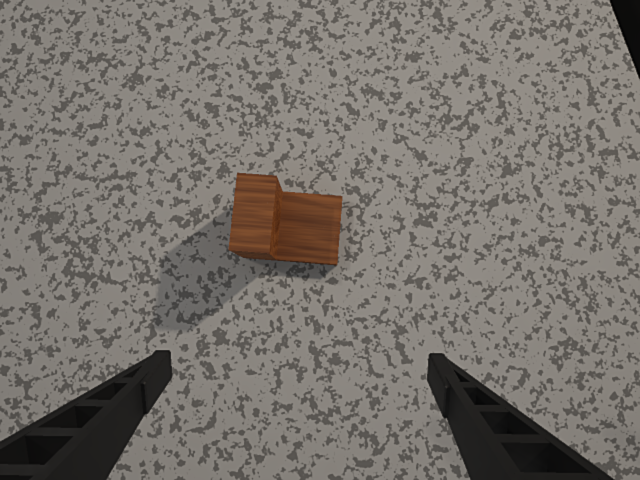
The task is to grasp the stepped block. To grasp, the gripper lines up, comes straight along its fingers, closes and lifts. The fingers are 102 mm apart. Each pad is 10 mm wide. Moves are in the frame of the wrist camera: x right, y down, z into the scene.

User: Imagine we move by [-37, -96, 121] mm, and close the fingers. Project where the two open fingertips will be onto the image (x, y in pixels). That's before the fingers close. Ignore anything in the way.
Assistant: [179, 171] and [328, 172]

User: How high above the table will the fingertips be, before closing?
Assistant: 38 mm

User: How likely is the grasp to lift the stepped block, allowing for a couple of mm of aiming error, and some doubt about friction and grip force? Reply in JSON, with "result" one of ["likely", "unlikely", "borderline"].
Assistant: {"result": "likely"}

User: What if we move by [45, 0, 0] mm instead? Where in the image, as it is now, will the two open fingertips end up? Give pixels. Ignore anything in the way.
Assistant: [284, 363] and [540, 367]

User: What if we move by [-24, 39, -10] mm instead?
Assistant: [99, 473] and [369, 477]
